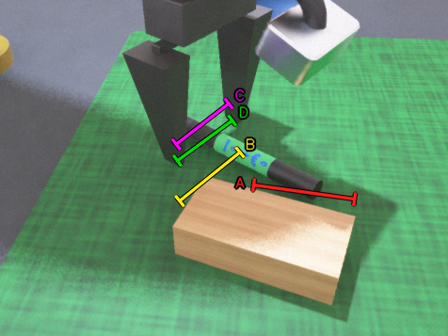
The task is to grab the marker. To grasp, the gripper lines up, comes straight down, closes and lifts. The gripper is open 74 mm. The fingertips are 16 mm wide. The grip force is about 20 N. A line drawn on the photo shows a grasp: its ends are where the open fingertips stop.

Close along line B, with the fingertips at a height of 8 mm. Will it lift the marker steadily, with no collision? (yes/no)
no
